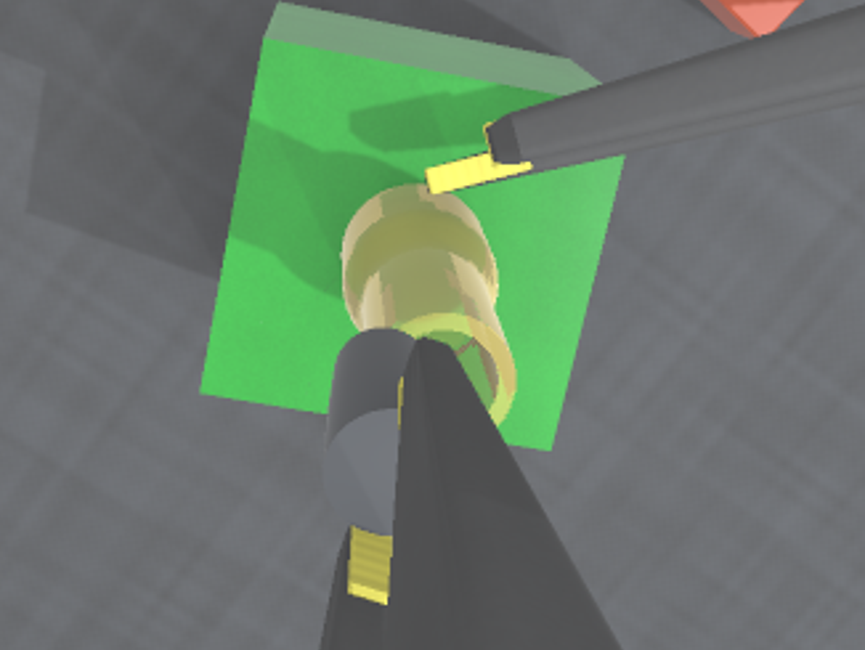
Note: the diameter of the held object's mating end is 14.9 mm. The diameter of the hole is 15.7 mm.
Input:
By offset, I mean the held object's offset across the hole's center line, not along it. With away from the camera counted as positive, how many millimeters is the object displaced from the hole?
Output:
-4 mm
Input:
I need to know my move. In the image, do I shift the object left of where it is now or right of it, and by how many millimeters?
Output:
Right of it, 8 mm
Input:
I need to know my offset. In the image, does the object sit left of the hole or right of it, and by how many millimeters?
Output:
Left of it, 8 mm
